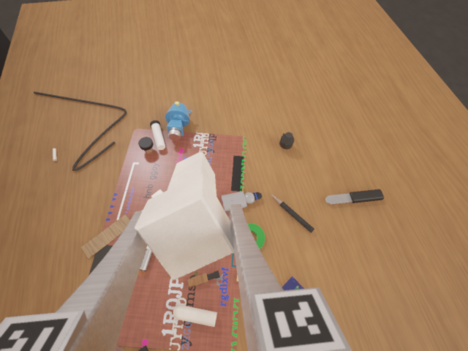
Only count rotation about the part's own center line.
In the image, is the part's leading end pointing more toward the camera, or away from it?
Away
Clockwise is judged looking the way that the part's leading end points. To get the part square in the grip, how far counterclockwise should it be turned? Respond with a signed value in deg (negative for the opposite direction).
-24
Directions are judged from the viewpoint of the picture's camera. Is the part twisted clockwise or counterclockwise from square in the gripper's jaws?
Counterclockwise
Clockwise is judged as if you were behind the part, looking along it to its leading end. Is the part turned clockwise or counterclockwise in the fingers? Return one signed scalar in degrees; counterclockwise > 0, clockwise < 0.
24
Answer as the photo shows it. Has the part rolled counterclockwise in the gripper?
Yes
